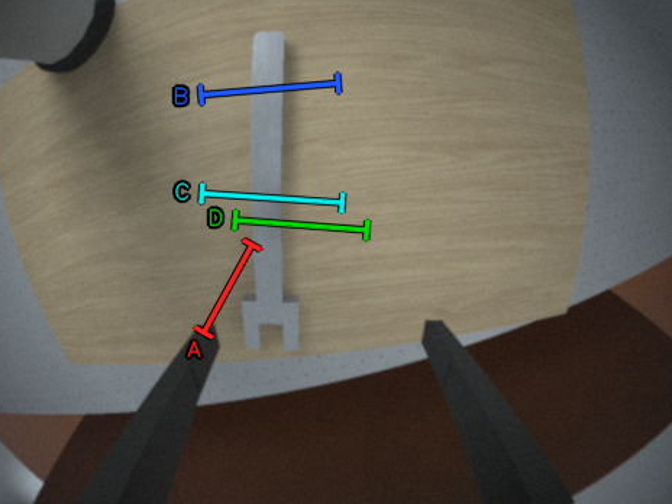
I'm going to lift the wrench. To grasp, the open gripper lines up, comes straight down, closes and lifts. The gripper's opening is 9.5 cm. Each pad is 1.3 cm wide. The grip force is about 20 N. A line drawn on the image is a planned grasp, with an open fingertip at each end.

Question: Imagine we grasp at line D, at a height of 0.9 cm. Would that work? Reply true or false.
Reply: true
